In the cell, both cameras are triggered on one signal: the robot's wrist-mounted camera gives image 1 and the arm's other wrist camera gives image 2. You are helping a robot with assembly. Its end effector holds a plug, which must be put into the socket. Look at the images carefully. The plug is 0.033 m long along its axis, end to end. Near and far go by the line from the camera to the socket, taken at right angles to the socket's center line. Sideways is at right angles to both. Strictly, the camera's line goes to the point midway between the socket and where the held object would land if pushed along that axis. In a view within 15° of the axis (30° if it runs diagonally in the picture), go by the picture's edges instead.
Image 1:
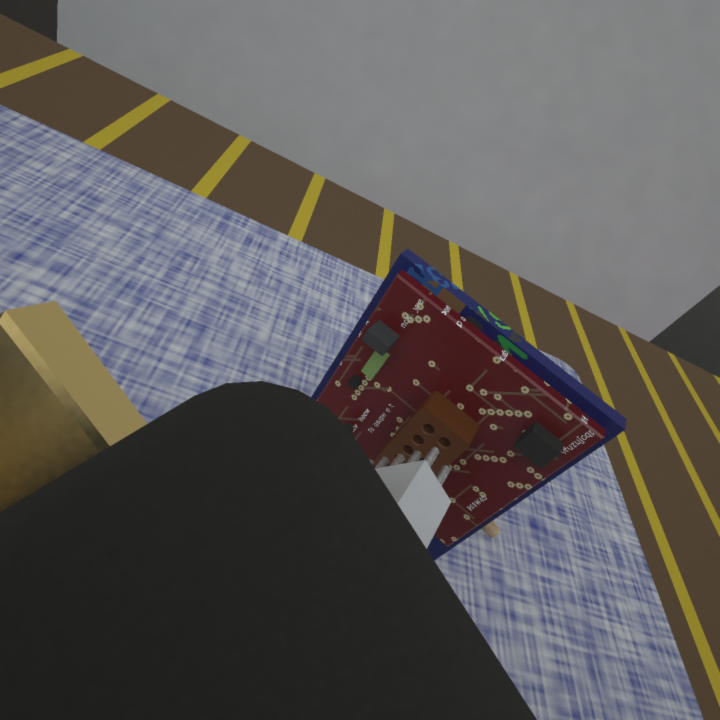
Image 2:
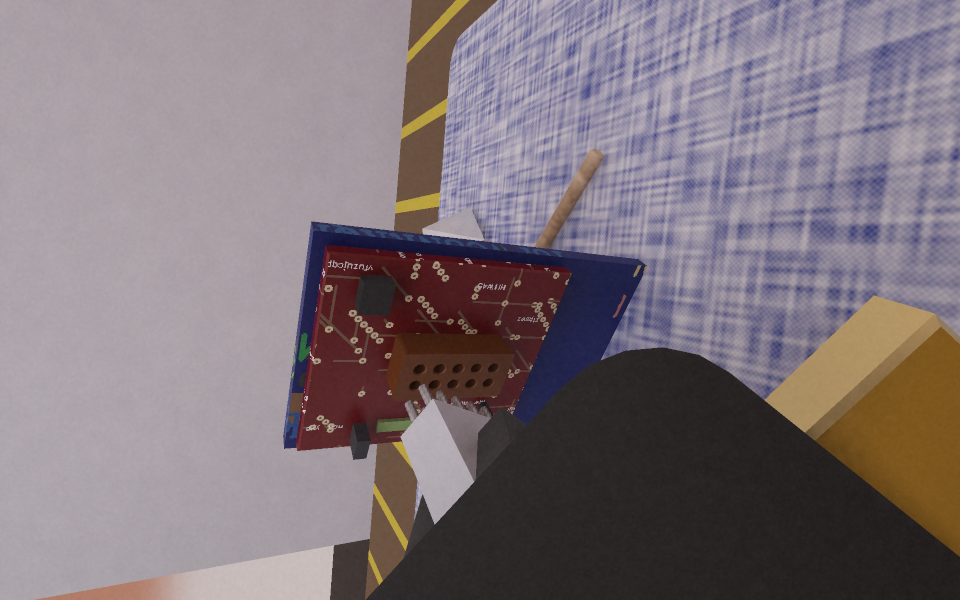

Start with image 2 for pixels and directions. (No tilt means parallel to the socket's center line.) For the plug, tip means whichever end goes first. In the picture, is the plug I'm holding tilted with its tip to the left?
Yes
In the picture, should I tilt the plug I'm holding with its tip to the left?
No
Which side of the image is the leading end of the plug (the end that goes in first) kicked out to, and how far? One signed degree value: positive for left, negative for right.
3°
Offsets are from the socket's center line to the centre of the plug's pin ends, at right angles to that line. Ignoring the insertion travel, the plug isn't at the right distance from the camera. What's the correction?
Move it farther from the camera.
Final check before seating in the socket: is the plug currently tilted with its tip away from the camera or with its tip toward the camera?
It is tilted with its tip 2° toward the camera.
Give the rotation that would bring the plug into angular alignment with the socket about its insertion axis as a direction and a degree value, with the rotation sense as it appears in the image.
anticlockwise 26 deg
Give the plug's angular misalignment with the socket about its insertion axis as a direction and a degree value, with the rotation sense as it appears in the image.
clockwise 26 deg
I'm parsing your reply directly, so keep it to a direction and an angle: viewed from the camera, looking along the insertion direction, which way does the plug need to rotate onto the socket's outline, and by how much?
counterclockwise 26°
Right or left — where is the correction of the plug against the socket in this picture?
Right
